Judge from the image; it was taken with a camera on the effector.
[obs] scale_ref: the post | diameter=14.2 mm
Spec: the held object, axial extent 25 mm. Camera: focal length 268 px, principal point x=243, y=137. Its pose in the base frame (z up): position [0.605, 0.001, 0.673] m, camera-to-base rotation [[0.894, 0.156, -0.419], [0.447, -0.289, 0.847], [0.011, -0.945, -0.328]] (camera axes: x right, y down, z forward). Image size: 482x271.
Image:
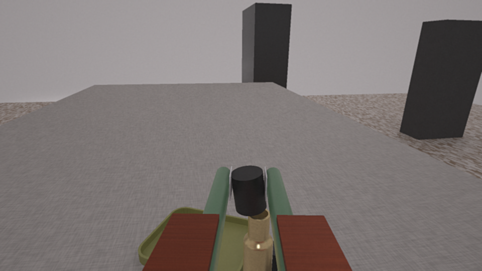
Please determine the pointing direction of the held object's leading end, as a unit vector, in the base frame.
[0.12, 0.06, -0.99]
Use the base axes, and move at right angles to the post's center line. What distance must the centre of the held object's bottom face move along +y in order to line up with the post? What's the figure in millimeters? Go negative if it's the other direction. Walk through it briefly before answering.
Move right ≈ 5.3 mm, along [0.92, 0.39, 0.00]
Move farther from the camera ≈ -0.2 mm, along [-0.39, 0.92, 0.00]
y: 5.3 × 0.39 + -0.2 × 0.92 = 1.9 mm
Answer: +1.9
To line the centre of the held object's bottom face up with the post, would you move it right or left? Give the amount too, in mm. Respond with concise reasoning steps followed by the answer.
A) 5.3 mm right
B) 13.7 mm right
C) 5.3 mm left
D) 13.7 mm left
Leading end at x=251, y=207, post at x=259, y=213
Gap along the axis ≈ 4.2 mm
Pushed straight on, it lands at x=251, y=212
Its miss has a component of 8.2 px left
Scale that way ≈ 1.56 px/mm
Offset = 8.2 / 1.56 = 5.3 mm
Answer: A
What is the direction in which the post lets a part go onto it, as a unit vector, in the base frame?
[0.00, 0.00, -1.00]
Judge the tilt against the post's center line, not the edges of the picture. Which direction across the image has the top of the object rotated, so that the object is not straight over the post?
Left
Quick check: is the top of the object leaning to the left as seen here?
Yes.
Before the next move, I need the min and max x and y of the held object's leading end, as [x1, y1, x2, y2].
[235, 198, 266, 216]
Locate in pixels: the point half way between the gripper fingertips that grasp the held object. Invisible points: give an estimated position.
x=248, y=177
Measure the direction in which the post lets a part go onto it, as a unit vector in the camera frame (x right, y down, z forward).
[-0.01, 0.94, 0.33]
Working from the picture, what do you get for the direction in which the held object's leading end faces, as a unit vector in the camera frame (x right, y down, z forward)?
[0.12, 0.94, 0.32]
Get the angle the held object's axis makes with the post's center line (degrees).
8°
